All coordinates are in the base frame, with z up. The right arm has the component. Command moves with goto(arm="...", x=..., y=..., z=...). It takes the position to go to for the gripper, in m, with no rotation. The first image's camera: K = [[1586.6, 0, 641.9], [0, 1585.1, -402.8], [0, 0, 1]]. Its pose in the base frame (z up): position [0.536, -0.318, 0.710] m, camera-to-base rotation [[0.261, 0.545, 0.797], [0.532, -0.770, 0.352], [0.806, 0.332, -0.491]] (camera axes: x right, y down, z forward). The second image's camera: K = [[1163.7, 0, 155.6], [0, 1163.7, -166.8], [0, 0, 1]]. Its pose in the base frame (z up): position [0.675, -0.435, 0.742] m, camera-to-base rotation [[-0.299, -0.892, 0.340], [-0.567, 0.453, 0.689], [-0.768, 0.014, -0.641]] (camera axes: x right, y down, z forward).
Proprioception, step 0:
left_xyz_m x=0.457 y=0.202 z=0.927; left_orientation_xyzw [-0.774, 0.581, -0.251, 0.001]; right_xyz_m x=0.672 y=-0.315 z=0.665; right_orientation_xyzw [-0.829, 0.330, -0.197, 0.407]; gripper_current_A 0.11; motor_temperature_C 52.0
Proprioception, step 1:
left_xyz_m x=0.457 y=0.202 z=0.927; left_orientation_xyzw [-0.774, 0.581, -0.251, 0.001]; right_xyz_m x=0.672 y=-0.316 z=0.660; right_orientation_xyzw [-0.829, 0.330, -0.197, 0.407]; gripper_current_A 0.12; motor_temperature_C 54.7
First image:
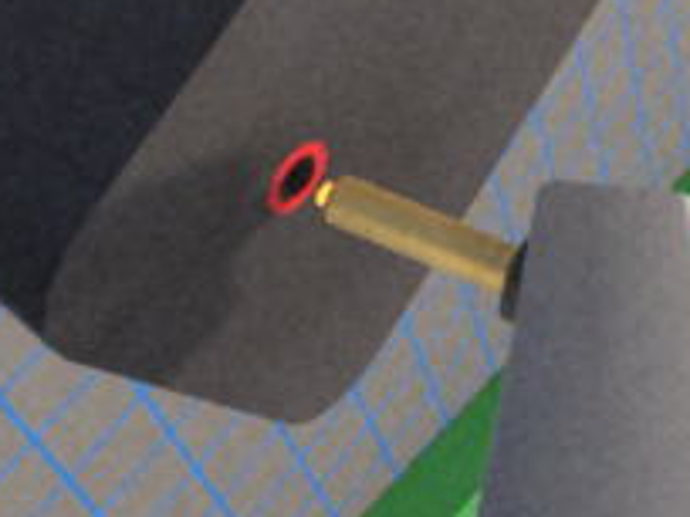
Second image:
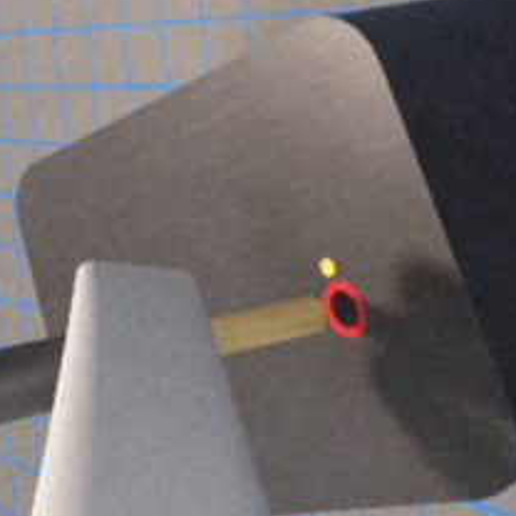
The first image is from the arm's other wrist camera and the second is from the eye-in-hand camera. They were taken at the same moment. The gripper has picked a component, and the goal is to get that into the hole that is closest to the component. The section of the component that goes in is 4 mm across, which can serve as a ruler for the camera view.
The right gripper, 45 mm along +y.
goto(arm="right", x=0.672, y=-0.271, z=0.660)

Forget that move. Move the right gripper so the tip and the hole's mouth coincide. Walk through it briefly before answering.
Now at x=0.672 y=-0.316 z=0.660
Move by x=-0.001 y=0.000 z=-0.004
x: 0.672 - 0.001 = 0.671
y: -0.316 + 0.000 = -0.316
z: 0.660 - 0.004 = 0.656
Answer: goto(arm="right", x=0.671, y=-0.316, z=0.656)

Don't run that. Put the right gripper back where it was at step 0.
goto(arm="right", x=0.672, y=-0.315, z=0.665)
